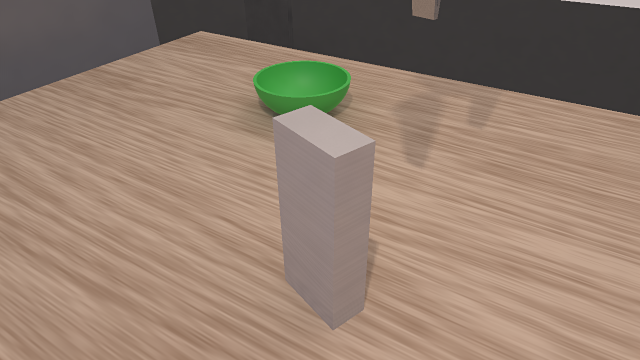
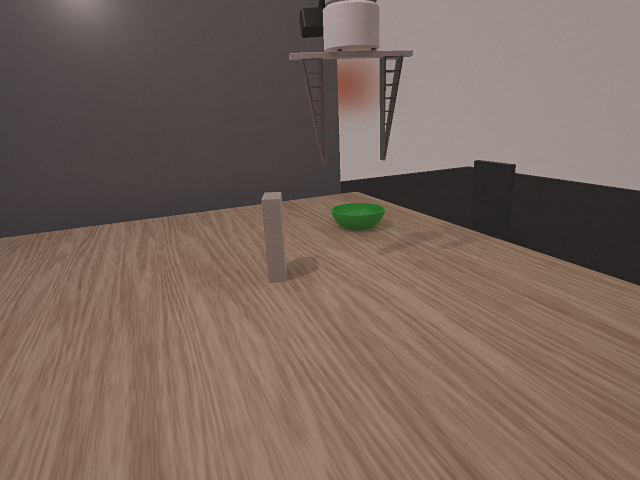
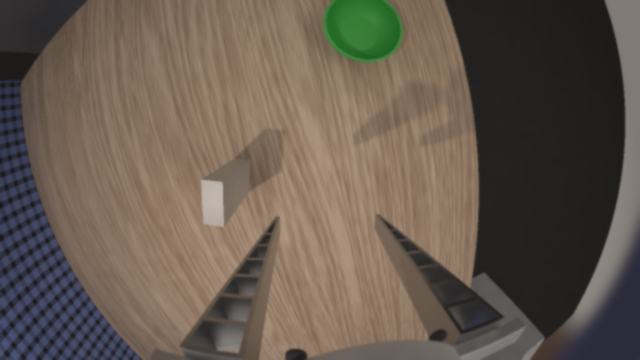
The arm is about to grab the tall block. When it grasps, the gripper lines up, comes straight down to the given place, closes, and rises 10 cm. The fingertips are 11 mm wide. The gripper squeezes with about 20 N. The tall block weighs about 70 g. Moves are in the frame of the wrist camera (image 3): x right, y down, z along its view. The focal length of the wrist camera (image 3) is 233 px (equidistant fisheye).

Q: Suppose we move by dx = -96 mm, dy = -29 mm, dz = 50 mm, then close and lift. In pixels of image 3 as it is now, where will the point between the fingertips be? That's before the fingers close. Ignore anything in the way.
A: (223, 179)

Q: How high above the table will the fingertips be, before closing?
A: 67 mm

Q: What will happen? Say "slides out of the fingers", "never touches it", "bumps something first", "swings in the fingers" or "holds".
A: holds

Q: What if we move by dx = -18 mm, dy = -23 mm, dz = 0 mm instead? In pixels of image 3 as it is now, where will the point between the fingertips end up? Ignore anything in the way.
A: (300, 188)

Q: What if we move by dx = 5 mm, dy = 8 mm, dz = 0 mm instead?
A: (335, 234)
